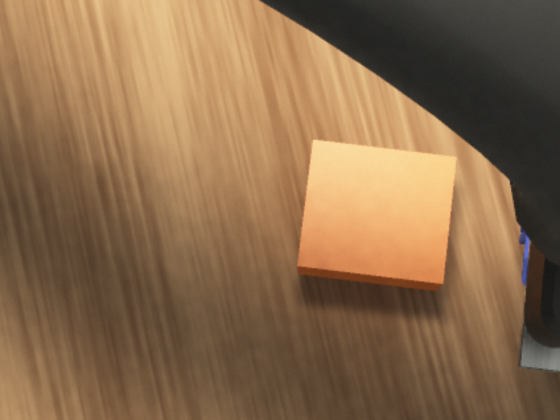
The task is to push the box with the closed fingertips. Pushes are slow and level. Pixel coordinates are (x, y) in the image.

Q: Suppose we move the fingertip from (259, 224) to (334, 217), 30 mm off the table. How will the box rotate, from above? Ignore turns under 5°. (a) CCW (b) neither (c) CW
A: b
